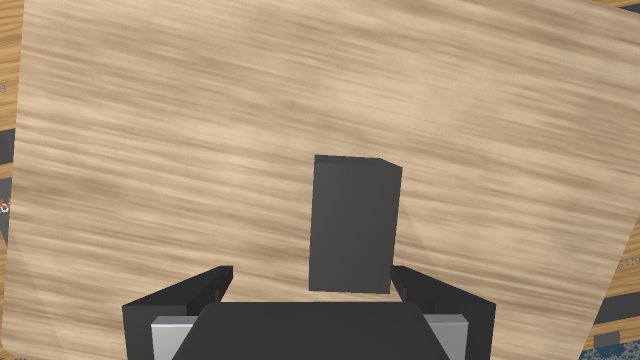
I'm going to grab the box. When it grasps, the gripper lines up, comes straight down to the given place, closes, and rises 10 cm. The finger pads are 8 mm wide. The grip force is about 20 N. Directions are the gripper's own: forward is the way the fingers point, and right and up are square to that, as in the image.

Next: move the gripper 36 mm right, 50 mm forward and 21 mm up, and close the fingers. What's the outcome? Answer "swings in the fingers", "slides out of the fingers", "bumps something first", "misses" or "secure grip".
secure grip

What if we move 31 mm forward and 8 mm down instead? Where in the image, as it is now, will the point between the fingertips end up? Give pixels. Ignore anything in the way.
(312, 261)

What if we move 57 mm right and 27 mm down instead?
(408, 313)

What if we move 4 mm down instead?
(312, 277)

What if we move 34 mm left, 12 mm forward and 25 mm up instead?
(254, 222)

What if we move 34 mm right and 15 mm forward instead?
(365, 260)

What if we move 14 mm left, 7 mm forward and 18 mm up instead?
(288, 237)

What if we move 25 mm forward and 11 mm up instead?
(312, 237)
